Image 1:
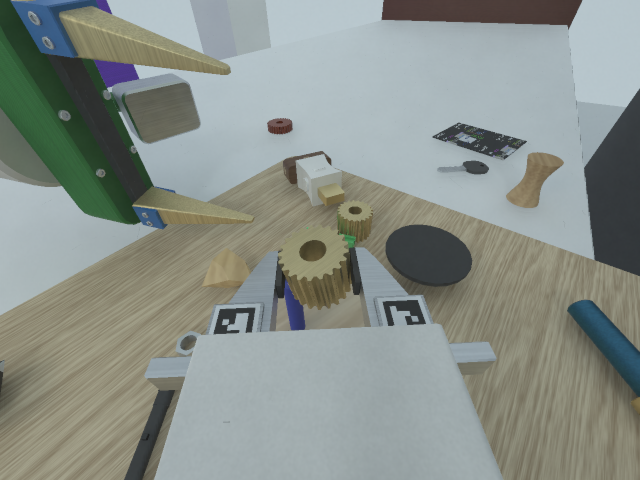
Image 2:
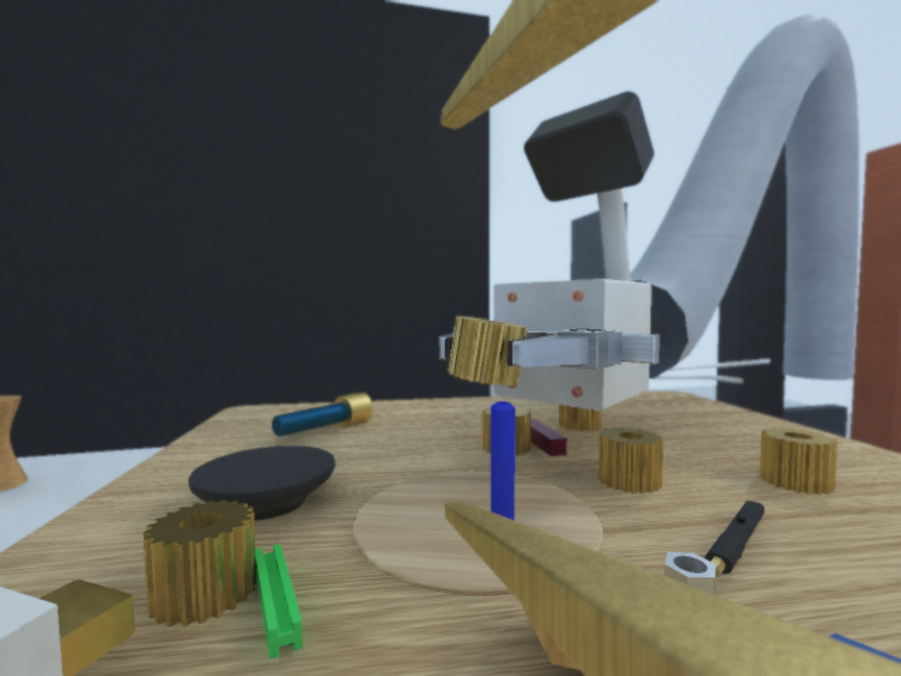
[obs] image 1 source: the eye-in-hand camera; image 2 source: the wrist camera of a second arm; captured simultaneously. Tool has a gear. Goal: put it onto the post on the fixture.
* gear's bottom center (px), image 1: (321, 281)
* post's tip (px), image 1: (290, 279)
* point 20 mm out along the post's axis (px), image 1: (286, 250)
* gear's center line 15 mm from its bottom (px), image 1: (315, 261)
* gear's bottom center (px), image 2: (482, 377)
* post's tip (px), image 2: (502, 403)
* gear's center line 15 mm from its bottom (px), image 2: (488, 339)
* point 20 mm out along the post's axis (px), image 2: (502, 347)
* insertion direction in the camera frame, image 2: [0.01, 1.00, 0.07]
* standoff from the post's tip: 0.0071 m
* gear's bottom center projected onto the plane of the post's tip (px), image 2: (482, 394)
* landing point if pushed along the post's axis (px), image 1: (321, 291)

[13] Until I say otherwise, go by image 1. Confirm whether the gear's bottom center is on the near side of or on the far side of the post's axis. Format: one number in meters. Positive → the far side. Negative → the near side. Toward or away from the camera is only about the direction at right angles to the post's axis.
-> -0.0084

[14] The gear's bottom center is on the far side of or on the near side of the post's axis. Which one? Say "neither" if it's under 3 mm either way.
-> near side

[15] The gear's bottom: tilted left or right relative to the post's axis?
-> right

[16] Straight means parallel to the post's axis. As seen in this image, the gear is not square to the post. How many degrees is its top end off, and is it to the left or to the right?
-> 8 degrees, to the left

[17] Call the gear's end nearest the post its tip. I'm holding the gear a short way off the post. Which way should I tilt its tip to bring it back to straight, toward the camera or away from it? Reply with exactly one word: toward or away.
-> toward
